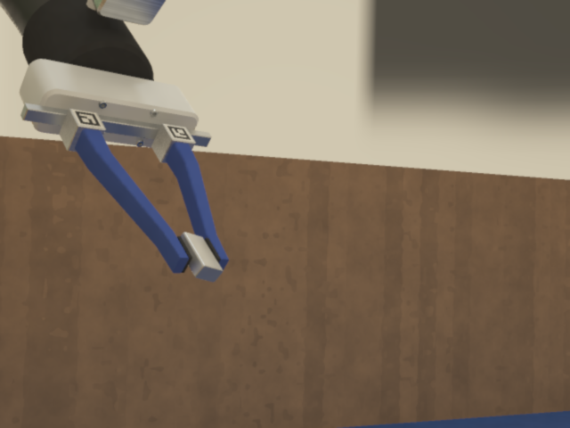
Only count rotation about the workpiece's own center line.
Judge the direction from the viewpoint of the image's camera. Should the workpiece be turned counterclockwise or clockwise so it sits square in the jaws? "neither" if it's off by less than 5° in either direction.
counterclockwise

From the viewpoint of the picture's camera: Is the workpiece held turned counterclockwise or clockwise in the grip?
clockwise

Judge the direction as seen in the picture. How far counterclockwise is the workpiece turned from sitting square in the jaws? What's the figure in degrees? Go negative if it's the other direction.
-13

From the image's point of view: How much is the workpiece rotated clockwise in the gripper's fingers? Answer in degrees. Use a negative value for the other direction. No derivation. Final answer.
13
